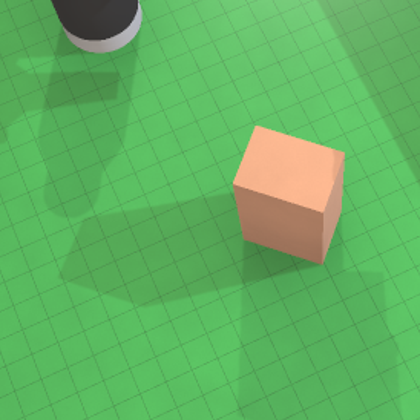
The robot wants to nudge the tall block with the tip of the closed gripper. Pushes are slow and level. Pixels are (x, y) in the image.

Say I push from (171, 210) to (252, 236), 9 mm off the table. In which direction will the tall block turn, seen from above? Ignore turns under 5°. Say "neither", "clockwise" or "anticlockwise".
anticlockwise
